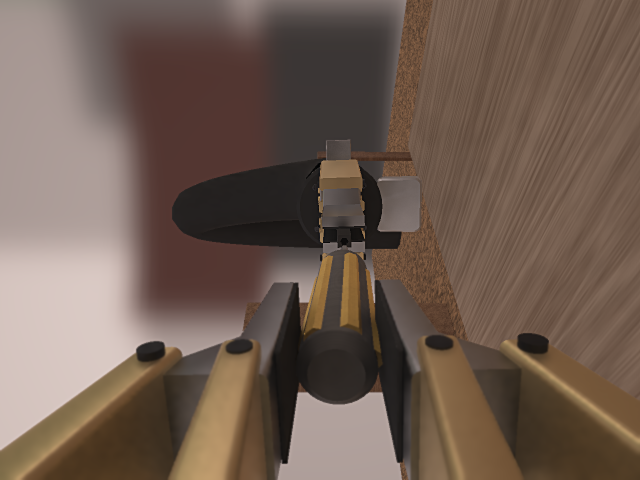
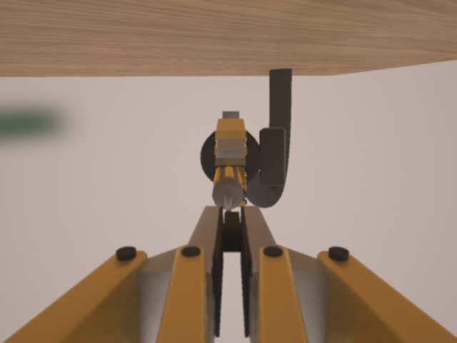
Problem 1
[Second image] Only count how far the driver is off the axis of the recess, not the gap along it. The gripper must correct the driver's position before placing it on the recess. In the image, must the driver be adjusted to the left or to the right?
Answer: To the right
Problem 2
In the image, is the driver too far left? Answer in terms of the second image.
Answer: Yes
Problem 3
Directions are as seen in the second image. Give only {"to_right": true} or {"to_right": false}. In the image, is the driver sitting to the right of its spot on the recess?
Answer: {"to_right": false}
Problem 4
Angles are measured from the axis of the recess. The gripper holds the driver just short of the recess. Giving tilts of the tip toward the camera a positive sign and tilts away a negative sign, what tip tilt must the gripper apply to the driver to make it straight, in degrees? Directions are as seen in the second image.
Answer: -3°
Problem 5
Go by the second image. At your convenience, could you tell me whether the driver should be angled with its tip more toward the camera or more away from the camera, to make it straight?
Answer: Away
